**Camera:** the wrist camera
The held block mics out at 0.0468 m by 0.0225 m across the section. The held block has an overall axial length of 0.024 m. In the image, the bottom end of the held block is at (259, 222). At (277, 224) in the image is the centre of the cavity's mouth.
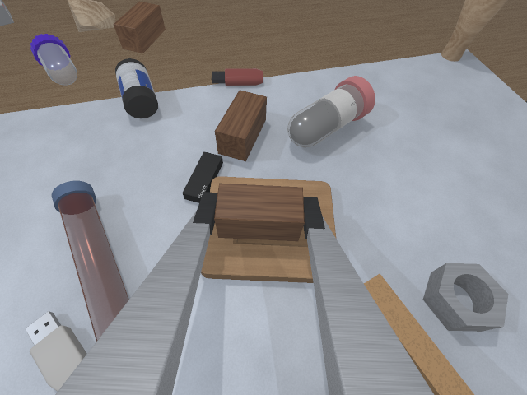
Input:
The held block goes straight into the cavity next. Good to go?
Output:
Not yet. Shift the held block 11 mm to the right and 2 mm away from the viewer. Then slide it straight in.

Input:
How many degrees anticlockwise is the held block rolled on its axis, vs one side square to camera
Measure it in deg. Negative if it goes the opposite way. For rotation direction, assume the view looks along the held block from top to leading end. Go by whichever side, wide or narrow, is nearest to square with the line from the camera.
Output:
0
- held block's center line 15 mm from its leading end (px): (259, 210)
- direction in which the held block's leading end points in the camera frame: [-0.04, 0.54, 0.84]
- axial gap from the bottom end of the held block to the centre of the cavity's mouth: 2 mm
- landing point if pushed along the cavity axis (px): (259, 224)
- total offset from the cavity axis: 11 mm
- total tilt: 0 degrees
